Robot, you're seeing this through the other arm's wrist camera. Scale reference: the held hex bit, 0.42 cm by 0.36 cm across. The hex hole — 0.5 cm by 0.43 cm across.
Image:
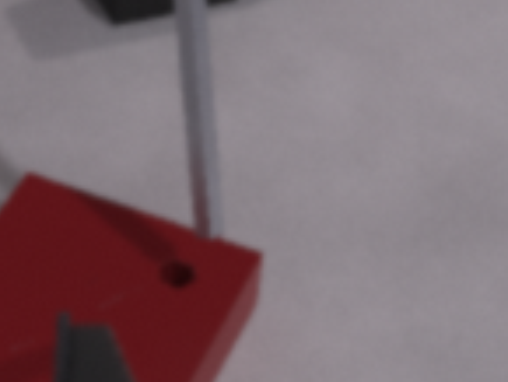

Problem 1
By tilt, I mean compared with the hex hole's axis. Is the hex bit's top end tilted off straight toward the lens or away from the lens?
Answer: Away from the lens, 18 degrees.
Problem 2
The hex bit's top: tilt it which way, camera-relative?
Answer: Toward the camera.
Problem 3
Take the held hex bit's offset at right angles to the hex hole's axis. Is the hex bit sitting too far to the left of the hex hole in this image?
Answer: No
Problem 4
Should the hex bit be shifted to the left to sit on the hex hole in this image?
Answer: Yes
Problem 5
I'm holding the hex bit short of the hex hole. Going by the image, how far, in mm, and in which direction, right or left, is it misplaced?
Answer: 4 mm, right
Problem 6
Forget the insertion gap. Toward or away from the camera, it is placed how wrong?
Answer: Too much toward the camera
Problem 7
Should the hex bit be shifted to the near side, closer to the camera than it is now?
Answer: No
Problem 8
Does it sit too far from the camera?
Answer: No.
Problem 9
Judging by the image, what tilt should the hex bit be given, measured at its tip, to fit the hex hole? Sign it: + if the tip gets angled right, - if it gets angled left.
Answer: -9°
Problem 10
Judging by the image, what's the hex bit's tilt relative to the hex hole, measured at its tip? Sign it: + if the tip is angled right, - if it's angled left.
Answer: 9°
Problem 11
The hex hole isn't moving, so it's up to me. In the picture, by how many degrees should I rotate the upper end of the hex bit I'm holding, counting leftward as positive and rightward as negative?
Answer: -9°
